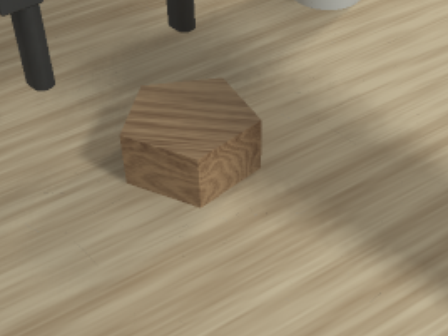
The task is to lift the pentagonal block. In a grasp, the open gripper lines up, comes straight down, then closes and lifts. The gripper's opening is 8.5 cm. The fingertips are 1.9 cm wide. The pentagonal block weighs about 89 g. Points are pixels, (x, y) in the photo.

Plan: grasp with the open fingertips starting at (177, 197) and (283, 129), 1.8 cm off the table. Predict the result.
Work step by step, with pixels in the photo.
Way in: clear.
The fingers overlap it by 1.7 cm from their tips.
Width at the pads: 4.7 cm
Once gripped, the pads press on it about 25° from head-on.
Weight: about 89 g
Center of mass: (190, 138), 3.2 cm horizontally from the middle of where it's gripped
The pads can hold that.
Answer: It's held firmly, and lifts cleanly.
